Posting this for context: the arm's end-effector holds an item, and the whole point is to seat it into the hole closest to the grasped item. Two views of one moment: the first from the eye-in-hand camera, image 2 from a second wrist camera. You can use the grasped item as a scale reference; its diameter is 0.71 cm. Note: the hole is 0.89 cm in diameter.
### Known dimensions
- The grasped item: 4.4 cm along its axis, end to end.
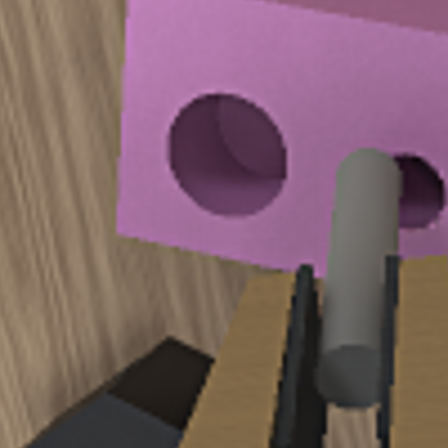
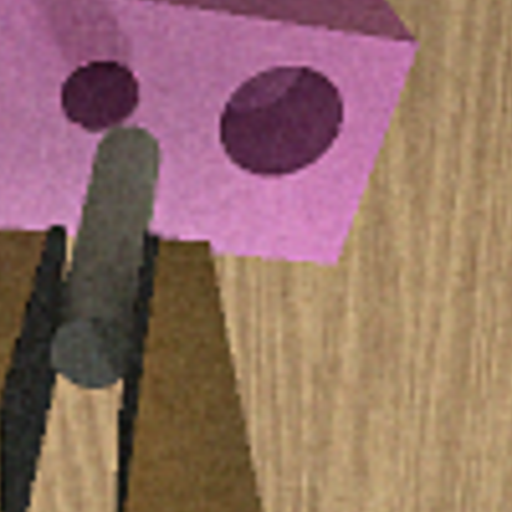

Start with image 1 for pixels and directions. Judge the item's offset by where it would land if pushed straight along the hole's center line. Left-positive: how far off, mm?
2.6 mm
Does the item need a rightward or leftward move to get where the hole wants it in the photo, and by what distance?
Rightward, 2.6 mm
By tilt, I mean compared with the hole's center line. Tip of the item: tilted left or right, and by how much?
Left by 16.7°
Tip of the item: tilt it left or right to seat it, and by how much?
Right by 16.7°
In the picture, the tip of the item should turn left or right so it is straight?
right
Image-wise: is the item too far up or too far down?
Too far up
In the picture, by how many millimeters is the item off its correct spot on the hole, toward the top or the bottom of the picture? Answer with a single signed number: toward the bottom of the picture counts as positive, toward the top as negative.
-3.6 mm
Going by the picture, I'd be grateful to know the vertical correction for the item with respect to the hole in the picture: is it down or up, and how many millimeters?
Down, 3.6 mm
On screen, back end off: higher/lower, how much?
Lower, 6.8°
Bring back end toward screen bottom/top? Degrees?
Toward screen top, 6.8°
